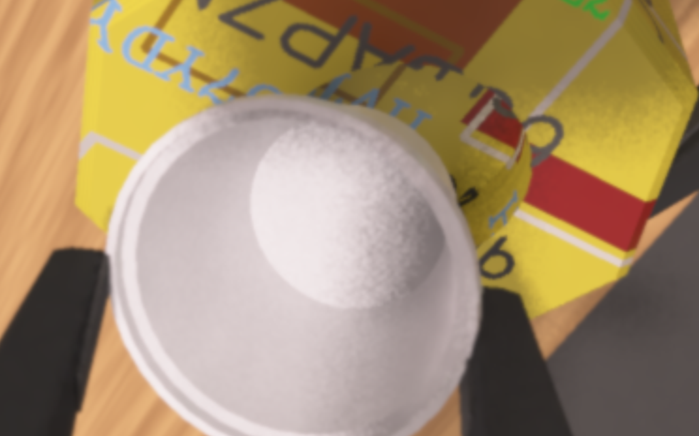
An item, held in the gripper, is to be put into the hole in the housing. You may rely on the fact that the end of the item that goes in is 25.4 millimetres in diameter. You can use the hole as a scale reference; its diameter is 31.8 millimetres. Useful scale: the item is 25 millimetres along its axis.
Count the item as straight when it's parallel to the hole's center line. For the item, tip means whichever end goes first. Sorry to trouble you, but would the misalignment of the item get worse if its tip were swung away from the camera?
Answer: Yes
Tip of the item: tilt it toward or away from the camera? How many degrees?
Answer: Toward, 23°
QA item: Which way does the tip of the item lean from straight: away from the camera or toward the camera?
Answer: The tip leans 23° away from the camera.
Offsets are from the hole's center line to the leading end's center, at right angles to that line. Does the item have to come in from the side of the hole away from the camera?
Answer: No
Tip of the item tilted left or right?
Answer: Right
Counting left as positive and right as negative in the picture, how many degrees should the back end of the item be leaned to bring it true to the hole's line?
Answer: -15°
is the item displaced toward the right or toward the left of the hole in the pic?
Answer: toward the left
